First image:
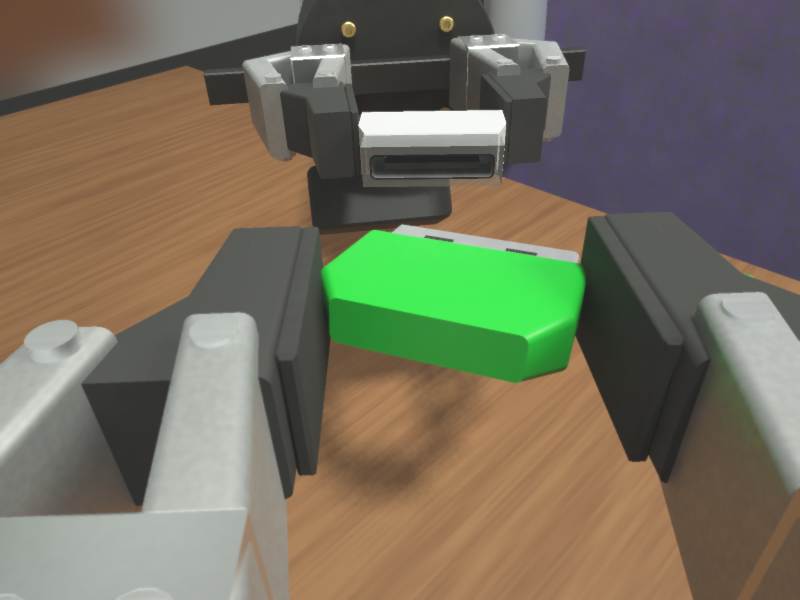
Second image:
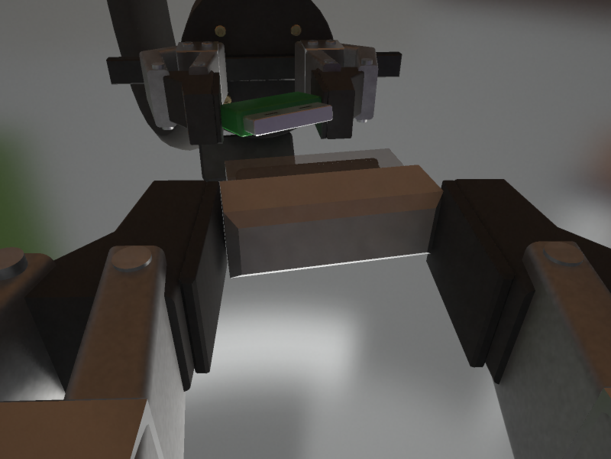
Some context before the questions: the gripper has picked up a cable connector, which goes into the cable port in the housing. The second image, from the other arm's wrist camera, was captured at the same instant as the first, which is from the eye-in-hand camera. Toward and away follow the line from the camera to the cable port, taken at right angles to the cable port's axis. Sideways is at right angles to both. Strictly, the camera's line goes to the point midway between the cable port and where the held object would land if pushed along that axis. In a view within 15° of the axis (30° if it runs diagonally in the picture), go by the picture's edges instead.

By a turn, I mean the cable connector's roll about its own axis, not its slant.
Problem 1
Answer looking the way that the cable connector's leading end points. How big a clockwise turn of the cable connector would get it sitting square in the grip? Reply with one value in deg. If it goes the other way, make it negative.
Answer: -4
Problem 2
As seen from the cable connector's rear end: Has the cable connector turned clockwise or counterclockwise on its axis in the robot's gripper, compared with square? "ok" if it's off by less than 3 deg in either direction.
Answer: clockwise
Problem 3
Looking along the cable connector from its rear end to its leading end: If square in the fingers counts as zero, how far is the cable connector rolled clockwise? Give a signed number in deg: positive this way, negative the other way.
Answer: 4
